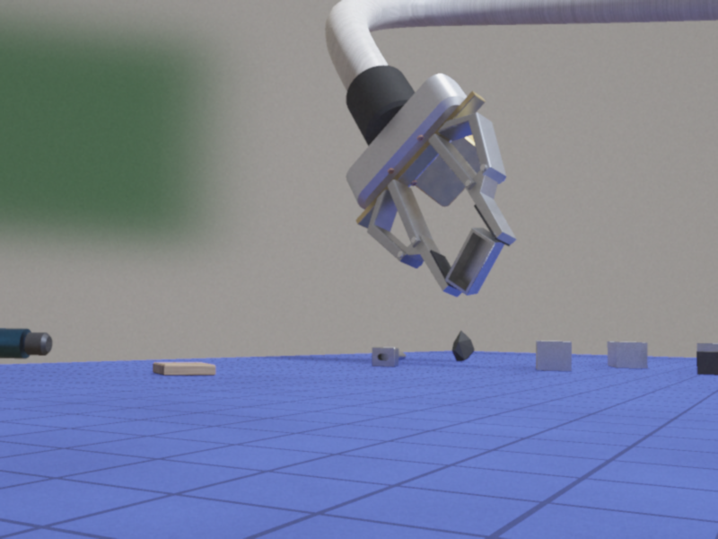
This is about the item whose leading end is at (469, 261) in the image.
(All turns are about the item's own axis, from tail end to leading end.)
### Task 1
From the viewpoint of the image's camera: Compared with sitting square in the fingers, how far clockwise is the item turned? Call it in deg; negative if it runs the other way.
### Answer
-16
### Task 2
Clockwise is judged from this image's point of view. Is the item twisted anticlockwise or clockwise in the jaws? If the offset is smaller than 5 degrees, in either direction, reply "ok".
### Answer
Anticlockwise
